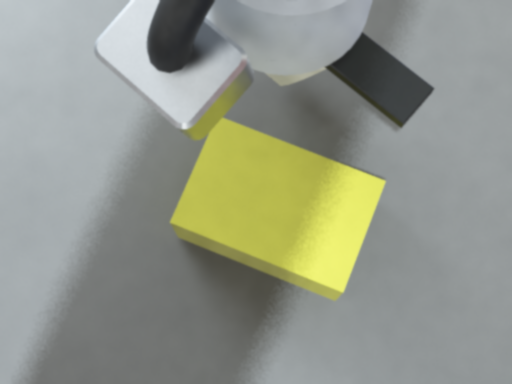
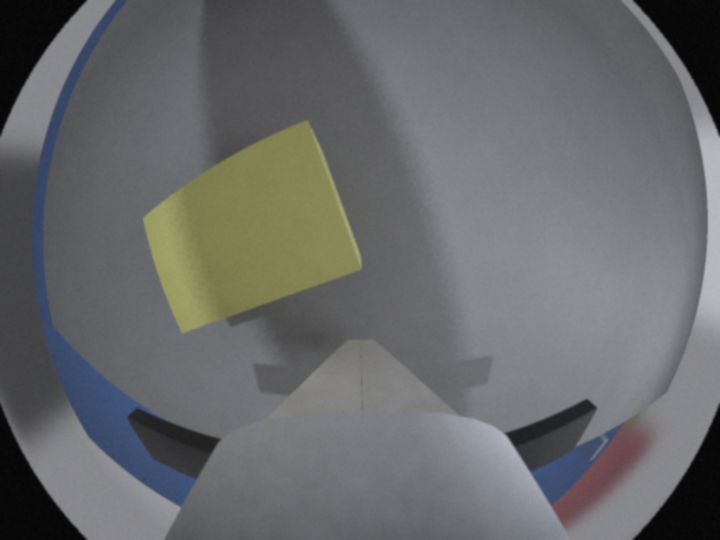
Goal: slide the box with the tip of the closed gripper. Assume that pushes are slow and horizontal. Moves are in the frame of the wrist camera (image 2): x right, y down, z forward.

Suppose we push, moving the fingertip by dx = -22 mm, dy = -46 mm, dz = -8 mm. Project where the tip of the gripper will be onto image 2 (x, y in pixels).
[307, 248]

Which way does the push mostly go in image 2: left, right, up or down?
up

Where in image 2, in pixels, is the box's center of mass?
[248, 235]

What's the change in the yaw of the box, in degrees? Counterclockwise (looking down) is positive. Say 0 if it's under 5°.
11
